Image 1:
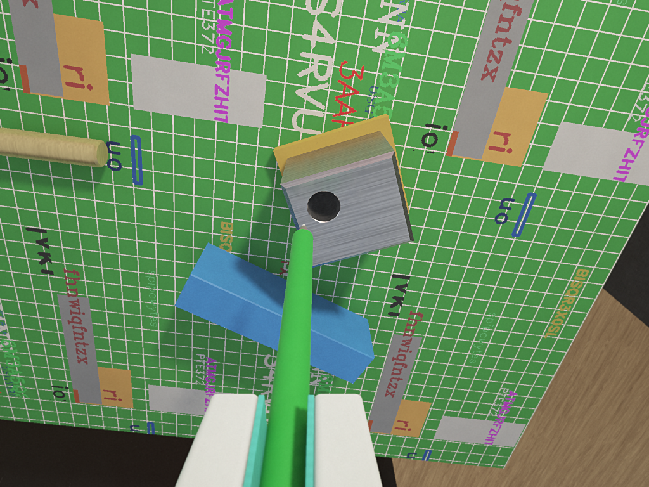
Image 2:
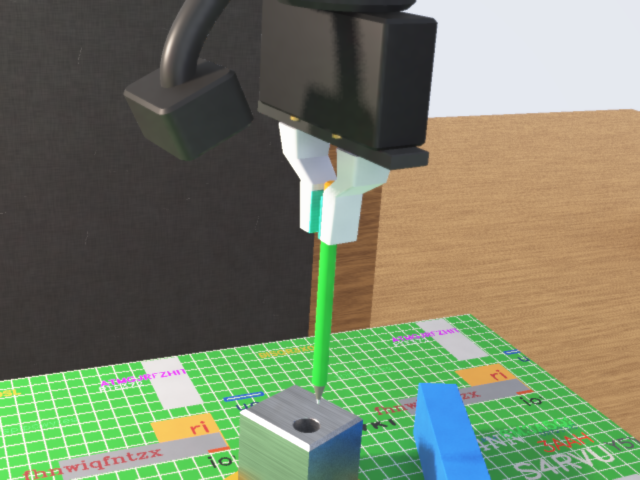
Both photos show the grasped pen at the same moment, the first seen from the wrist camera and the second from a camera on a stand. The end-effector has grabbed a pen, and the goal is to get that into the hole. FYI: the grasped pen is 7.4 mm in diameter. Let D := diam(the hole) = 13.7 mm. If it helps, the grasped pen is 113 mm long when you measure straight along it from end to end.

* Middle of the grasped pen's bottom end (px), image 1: (303, 224)

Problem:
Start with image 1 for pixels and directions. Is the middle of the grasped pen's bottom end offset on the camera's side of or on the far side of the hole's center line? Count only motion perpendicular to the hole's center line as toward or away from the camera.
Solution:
Far side

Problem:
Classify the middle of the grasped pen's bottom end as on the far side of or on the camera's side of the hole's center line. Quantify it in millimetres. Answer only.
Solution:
Far side, 1 mm
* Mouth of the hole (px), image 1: (323, 206)
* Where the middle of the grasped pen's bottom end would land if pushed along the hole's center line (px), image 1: (305, 208)
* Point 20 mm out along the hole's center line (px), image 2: (308, 390)
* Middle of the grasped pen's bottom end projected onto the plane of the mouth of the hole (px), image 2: (316, 432)
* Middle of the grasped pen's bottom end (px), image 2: (318, 403)

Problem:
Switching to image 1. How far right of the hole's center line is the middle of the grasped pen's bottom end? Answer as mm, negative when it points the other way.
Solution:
-8
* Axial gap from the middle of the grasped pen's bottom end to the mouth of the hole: 16 mm
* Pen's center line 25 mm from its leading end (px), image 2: (321, 358)
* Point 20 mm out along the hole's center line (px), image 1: (324, 226)
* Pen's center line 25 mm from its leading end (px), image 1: (301, 256)
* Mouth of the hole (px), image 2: (306, 425)

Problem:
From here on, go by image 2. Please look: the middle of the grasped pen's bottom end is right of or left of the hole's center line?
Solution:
Right

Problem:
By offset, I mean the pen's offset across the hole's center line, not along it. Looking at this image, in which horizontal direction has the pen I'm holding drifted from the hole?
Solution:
To the right.

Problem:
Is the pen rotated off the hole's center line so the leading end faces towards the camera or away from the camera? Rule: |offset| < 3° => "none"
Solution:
none
